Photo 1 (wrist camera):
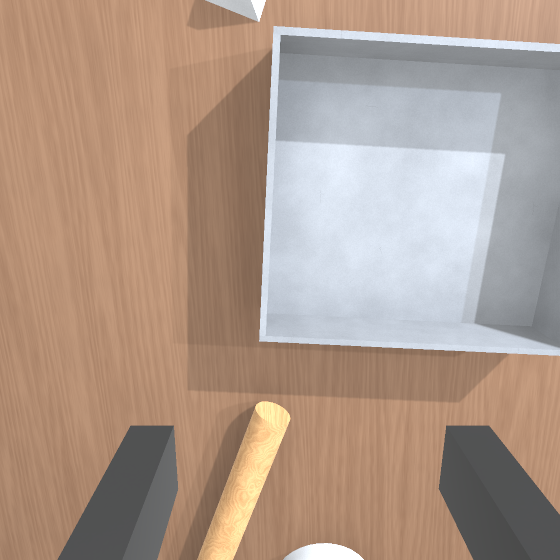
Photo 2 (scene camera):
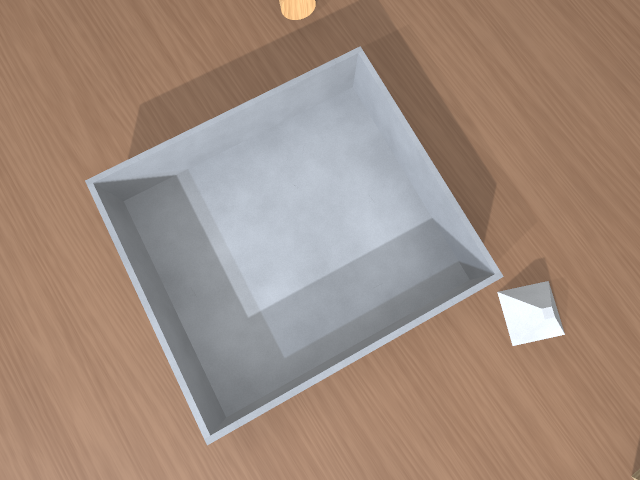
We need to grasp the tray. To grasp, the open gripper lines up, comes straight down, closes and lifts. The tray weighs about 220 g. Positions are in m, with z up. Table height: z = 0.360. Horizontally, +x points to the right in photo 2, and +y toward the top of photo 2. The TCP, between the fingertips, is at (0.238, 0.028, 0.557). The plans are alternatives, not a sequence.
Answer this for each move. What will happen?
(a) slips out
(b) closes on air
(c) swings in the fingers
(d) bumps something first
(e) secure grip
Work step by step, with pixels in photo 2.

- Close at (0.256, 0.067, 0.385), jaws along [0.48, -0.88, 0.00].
Open fingertips: (350, 17) and (403, 102)
Their height above the table: 0.025 m
Way in: clear.
Between the pads: nothing. They close 0.003 m to the side of it.
Answer: b

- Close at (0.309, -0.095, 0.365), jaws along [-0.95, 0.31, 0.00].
Open fingertips: (398, 260) and (504, 295)
Their height above the table: 0.005 m
Way in: a finger hits the pyramid at (528, 303).
Answer: d

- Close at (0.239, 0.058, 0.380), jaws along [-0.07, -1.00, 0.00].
Open fingertips: (349, 123) and (356, 27)
Their height above the table: 0.020 m
Way in: clear.
The fingers overlap it by 0.026 m from their tips.
Width at the pads: 0.016 m
Once gripped, the pads press on it about 15° from head-on.
Weight: about 220 g
Center of mass: (293, 237), 0.130 m horizontally from the middle of where it's gripped
The pads can hold that.
Answer: e

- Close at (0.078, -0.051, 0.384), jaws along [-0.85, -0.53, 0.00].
Open fingertips: (73, 242) and (176, 183)
Their height above the table: 0.024 m
Way in: clear.
The fingers overlap it by 0.022 m from their tips.
Width at the pads: 0.005 m
Once gripped, the pads press on it head-on.
Weight: about 220 g
Center of mass: (293, 237), 0.122 m horizontally from the middle of where it's gripped
The pads can hold that.
Answer: e

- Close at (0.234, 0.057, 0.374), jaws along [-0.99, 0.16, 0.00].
Open fingertips: (295, 72) and (397, 88)
Their height above the table: 0.014 m
Way in: clear.
The fingers overlap it by 0.032 m from their tips.
They meet a corner or a slope.
That's too steep for friction to hold.
Answer: a

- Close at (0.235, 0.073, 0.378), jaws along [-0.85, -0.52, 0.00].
Open fingertips: (302, 83) and (390, 34)
Their height above the table: 0.018 m
Way in: a finger hits the tray at (292, 79).
Answer: d
